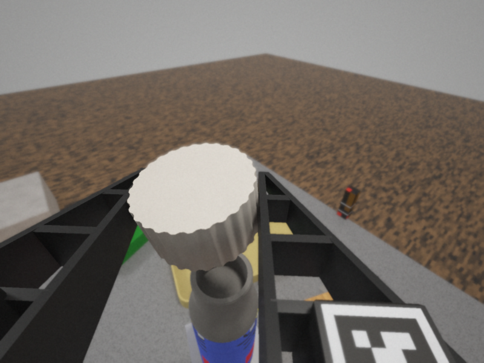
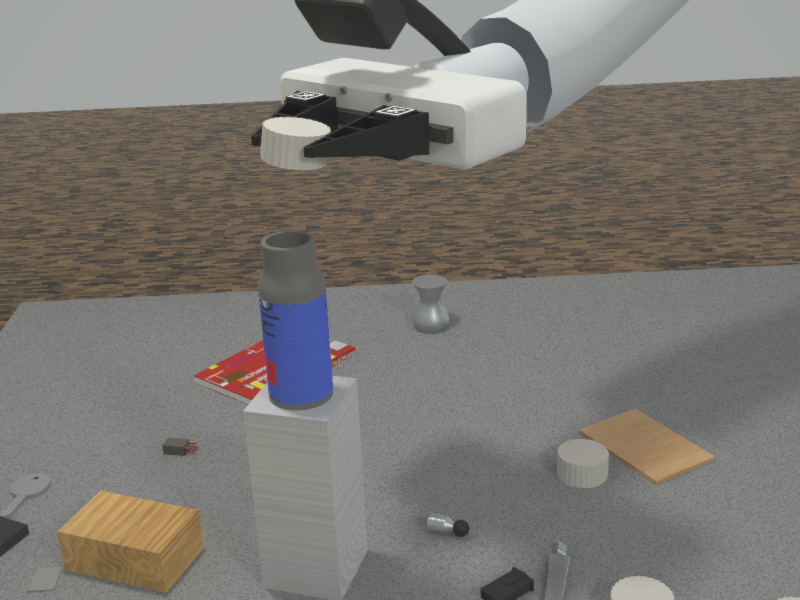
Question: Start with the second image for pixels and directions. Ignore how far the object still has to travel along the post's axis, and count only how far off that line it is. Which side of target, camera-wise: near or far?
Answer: Far.
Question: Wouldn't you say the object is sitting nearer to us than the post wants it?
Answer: No
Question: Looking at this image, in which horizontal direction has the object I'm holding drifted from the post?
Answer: To the right.
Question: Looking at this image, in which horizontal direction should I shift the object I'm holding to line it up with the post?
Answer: To the left.
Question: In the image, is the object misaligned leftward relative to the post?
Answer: No
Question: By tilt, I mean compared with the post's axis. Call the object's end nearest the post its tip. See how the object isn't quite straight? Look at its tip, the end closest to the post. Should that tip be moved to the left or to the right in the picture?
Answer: Right
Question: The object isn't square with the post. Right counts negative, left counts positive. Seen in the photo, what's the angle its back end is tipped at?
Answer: -9°
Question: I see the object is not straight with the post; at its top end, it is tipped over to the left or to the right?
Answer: It is tipped to the right.
